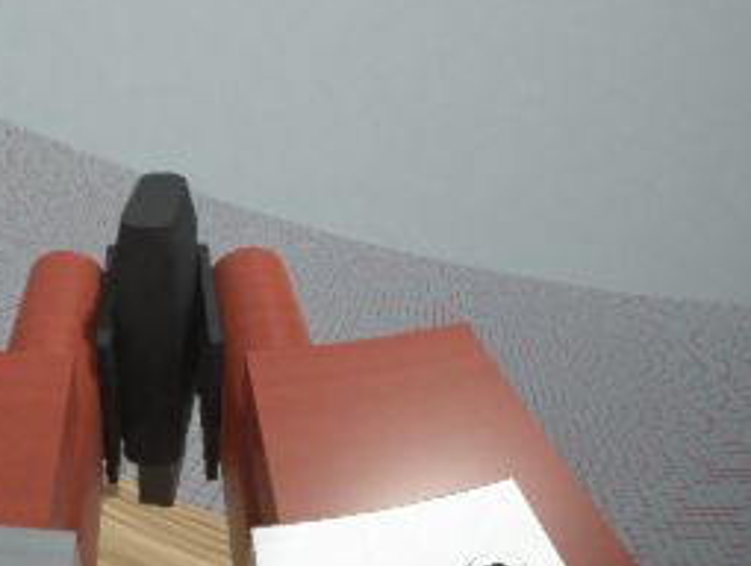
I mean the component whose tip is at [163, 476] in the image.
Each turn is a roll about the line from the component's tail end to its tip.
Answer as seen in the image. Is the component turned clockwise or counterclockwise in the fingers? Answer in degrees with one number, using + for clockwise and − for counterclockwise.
+11.1
